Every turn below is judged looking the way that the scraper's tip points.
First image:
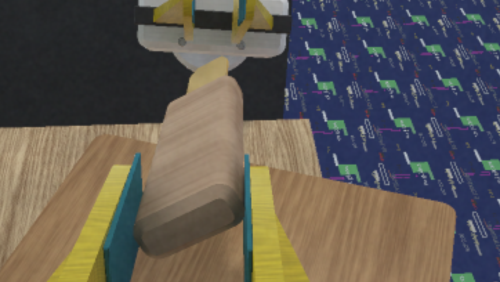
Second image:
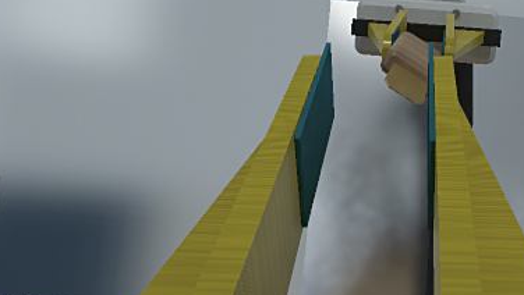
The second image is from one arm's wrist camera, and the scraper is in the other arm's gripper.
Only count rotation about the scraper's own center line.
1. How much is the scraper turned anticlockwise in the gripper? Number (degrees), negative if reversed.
28
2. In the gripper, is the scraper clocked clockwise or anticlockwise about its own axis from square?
anticlockwise
